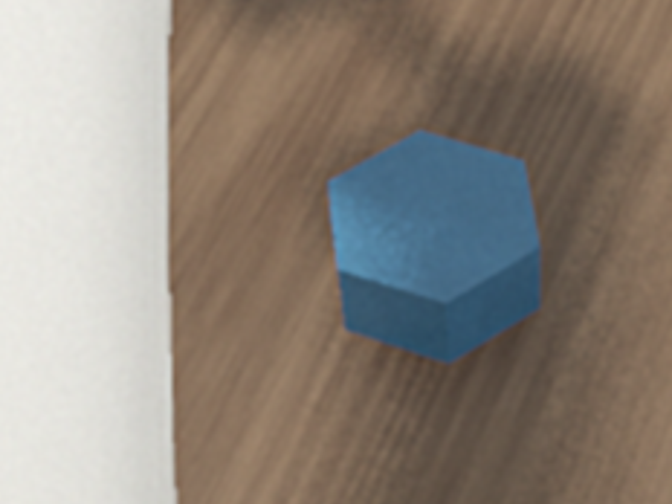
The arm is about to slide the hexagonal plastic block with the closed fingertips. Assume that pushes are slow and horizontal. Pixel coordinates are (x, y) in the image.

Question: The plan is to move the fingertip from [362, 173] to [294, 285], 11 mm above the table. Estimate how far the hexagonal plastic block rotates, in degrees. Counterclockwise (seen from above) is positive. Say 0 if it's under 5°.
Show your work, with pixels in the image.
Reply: In the image, it goes mostly down.
The center of mass is at [434, 245]. Projected to the push's height, it's at [434, 253].
The push's line passes left of the center of mass.
Pushing down, left of the center of mass, turns it counterclockwise.
Answer: 22
